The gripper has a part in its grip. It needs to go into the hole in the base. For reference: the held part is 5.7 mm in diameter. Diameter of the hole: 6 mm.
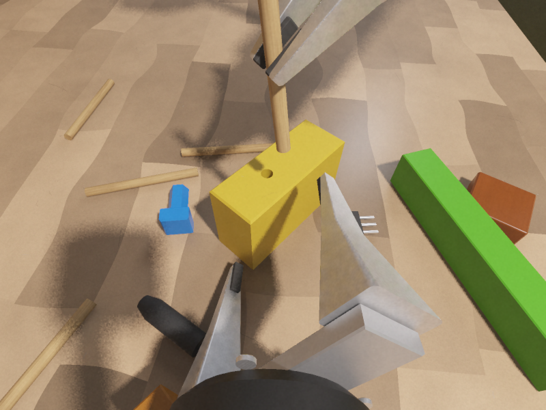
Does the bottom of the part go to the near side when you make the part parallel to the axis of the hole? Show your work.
If it were straight, the part would be seen about 46° from end-on
It's seen about 49° from end-on
Its tail end leans 49 - 46 = 3° to the far side, so its bottom points to the near side
Answer: No

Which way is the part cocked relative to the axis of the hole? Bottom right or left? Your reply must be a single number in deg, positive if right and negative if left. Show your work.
Bottom at [283, 148]
50 mm back along its center line: [269, 14]
If it were straight, that would be at [292, 17]
The difference has a component of 22.8 px left
At about 3.53 px/mm, that's 22.8 / 3.53 = 6.5 mm
Its tail end leans asin(6.5 / 50) = 7° that way, so its bottom points right
Answer: +7

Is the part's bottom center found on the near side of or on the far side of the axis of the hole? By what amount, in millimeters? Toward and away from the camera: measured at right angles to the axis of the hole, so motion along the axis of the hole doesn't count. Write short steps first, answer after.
Bottom at [283, 148], hole at [267, 173]
Gap along the axis ≈ 27.2 mm
Pushed straight in, it lands at [280, 191]
Its miss has a component of 16.8 px to the near side
Scale that way ≈ 1.59 px/mm
Offset = 16.8 / 1.59 = 10.6 mm
Answer: 10.6 mm to the near side

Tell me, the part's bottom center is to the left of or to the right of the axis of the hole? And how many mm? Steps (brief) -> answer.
Bottom at [283, 148], hole at [267, 173]
Gap along the axis ≈ 27.2 mm
Pushed straight in, it lands at [280, 191]
Its miss has a component of 14.3 px right
Scale that way ≈ 2.08 px/mm
Offset = 14.3 / 2.08 = 6.9 mm
Answer: 6.9 mm right
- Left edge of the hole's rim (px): [260, 173]
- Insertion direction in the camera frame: [-0.02, 0.60, 0.80]
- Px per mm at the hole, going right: 2.0
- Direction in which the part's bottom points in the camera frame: [0.10, 0.63, 0.77]
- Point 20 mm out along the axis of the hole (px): [267, 143]
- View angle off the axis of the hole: 42°
